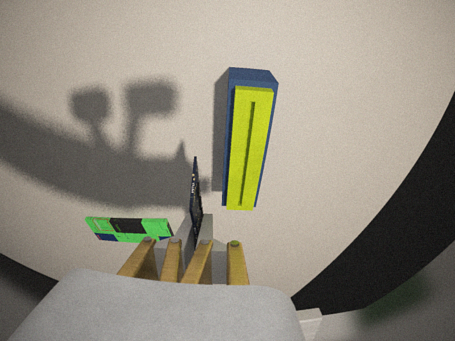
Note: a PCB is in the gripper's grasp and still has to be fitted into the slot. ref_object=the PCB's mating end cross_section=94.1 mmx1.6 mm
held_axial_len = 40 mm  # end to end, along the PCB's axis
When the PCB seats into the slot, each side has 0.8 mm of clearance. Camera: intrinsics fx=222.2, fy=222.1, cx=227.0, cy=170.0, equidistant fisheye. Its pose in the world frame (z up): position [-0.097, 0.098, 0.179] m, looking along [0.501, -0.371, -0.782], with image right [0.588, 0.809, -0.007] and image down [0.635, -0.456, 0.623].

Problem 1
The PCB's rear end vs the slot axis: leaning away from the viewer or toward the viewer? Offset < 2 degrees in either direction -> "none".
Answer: away
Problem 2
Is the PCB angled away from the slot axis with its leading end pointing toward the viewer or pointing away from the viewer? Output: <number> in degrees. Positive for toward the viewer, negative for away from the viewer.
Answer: 7
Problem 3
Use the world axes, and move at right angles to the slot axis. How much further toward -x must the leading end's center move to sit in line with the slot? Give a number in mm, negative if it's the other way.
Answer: 2
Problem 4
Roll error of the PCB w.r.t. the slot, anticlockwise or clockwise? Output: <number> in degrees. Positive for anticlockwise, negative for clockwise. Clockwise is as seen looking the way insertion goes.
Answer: 3
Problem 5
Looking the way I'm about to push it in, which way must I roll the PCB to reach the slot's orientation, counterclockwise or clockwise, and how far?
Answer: Clockwise, 3°.
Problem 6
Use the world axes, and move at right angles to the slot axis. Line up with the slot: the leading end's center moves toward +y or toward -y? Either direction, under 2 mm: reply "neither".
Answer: +y
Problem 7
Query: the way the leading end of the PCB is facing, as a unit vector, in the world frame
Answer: [-0.13, 0.04, -0.99]
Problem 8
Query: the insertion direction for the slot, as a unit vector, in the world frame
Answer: [0.00, 0.00, -1.00]
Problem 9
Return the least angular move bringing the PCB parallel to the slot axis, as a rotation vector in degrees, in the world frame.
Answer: [-2, -7, 0]
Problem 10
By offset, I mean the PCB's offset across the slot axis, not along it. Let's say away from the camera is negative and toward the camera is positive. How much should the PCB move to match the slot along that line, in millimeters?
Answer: +28 mm
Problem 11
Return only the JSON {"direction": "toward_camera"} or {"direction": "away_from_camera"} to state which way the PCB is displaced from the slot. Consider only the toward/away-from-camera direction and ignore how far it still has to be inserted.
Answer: {"direction": "away_from_camera"}
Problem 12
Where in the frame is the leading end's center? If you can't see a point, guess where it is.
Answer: [201, 201]
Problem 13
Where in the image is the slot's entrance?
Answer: [245, 162]
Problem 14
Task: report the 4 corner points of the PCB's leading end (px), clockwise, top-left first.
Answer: [194, 158], [197, 158], [205, 229], [204, 229]
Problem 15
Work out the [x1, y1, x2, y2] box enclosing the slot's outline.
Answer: [237, 103, 255, 205]
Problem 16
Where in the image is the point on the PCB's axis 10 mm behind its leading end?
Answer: [200, 212]
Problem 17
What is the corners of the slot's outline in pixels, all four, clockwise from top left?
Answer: [250, 103], [255, 103], [241, 205], [237, 205]
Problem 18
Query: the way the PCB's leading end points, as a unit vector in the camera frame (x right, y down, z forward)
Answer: [-0.04, -0.72, 0.70]
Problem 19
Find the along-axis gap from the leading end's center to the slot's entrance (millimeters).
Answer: 15
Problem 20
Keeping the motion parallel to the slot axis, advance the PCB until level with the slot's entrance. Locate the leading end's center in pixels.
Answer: [202, 188]
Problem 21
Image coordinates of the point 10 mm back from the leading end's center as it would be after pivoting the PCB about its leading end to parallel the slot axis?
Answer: [199, 211]
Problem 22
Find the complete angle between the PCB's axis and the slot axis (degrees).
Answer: 8
